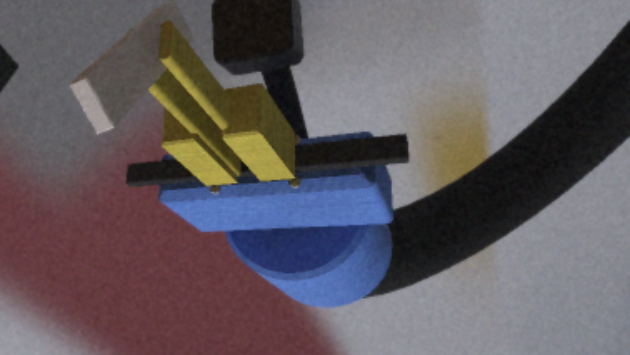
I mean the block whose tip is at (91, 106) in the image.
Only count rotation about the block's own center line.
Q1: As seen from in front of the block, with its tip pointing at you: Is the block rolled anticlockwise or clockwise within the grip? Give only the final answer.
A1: Anticlockwise
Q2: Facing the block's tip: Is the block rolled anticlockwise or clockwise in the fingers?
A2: Anticlockwise
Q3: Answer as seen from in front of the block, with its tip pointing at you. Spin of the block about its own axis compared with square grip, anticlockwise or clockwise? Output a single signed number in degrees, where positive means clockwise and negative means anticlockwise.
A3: -12
